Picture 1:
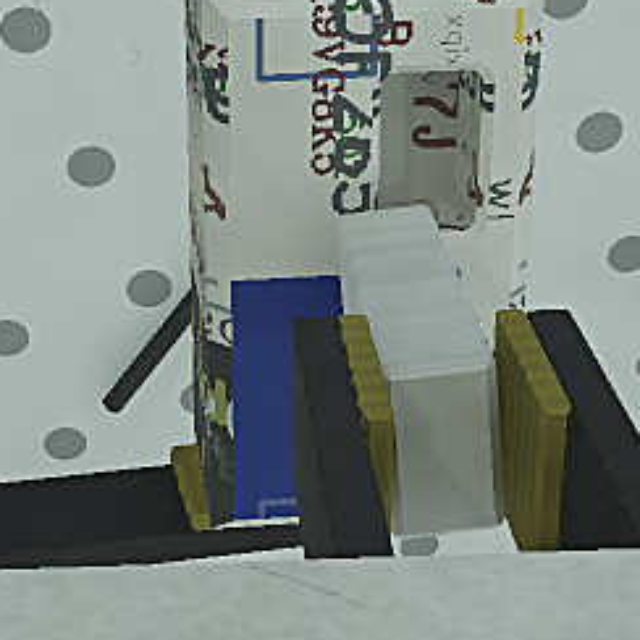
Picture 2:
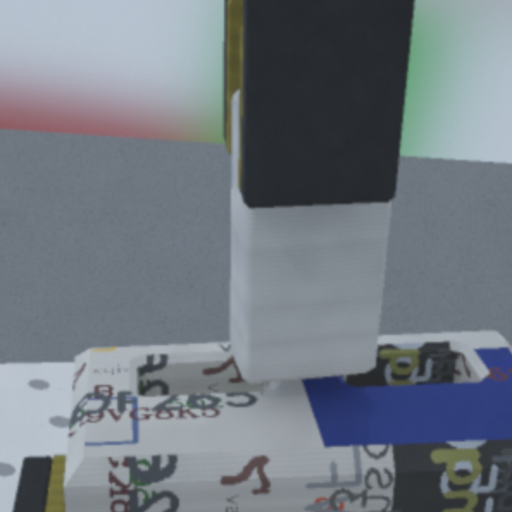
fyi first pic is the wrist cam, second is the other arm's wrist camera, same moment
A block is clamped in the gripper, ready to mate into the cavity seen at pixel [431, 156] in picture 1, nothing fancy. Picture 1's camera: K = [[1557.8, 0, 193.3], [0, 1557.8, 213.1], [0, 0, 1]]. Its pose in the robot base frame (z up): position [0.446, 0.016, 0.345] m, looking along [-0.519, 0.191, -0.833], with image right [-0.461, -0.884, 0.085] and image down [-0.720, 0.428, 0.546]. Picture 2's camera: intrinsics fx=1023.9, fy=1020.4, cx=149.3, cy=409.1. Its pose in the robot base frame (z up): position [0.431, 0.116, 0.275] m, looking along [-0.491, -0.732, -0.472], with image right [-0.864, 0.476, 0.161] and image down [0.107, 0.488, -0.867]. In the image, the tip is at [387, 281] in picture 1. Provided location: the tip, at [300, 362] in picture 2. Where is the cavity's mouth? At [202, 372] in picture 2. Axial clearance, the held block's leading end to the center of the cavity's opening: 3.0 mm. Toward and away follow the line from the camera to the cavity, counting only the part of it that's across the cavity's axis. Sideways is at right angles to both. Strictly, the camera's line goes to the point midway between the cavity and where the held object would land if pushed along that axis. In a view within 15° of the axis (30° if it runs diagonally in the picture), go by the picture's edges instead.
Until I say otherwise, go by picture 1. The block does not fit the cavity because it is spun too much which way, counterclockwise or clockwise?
counterclockwise
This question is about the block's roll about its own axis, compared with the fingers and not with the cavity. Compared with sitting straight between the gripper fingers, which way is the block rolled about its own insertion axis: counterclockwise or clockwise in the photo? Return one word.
counterclockwise
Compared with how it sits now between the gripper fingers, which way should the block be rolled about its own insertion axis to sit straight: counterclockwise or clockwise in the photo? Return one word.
clockwise
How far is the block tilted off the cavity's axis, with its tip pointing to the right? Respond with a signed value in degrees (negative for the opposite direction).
3
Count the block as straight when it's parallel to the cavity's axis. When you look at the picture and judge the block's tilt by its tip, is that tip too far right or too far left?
The tip is too far right.
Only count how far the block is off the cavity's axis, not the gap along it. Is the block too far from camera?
Yes
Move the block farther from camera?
No
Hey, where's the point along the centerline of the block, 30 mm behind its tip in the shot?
[439, 438]
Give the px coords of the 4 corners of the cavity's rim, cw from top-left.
[383, 76], [486, 71], [477, 233], [378, 238]
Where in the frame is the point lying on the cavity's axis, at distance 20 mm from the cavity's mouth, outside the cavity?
[485, 236]
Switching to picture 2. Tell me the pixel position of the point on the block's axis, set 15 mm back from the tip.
[306, 247]
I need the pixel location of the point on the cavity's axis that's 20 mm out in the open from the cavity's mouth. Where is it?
[200, 218]
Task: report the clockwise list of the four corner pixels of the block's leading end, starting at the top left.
[237, 353], [348, 343], [366, 372], [250, 383]
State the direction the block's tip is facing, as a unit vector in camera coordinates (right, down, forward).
[0.03, 0.84, 0.54]
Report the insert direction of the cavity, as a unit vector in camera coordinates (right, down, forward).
[0.04, 0.88, 0.48]
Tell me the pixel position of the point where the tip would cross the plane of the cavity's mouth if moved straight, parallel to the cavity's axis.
[300, 384]
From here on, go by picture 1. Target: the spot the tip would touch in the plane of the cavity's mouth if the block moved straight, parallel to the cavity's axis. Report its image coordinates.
[381, 269]
